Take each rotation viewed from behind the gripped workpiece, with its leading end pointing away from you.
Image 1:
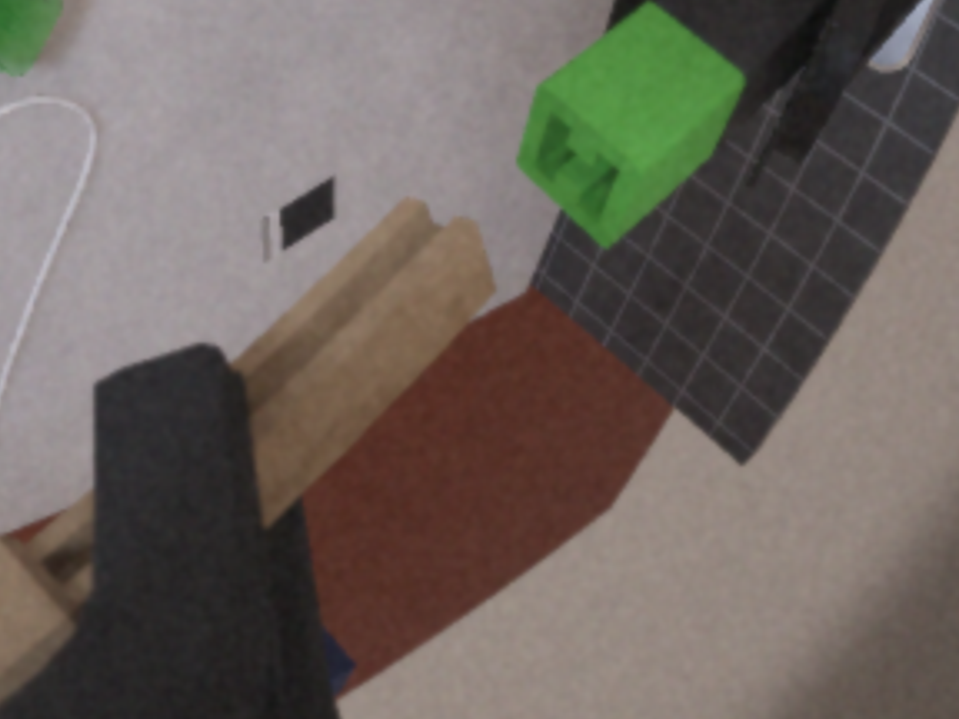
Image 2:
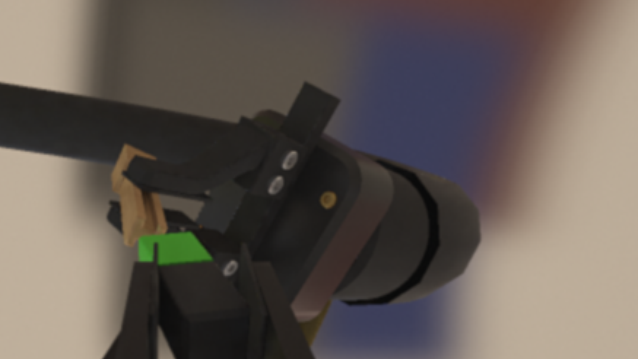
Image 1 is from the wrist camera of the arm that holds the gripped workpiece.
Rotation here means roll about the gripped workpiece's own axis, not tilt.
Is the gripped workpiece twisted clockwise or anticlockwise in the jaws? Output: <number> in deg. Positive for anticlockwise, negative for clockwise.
1

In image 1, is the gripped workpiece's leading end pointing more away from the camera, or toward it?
Away

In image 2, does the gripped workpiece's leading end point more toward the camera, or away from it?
Toward
